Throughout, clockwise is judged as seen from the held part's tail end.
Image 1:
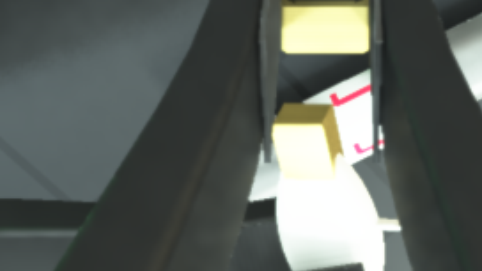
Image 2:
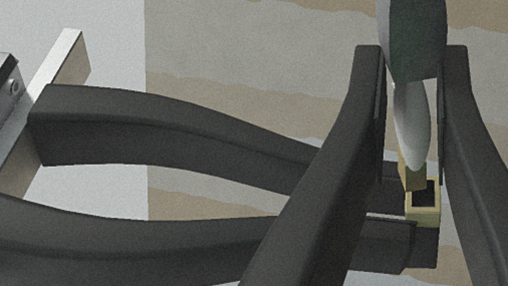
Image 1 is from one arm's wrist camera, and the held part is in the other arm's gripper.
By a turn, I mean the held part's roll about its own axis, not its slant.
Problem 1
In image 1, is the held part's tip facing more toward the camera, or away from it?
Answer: toward
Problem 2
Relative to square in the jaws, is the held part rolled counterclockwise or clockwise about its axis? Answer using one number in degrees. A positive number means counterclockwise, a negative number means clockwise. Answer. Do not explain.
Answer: +16
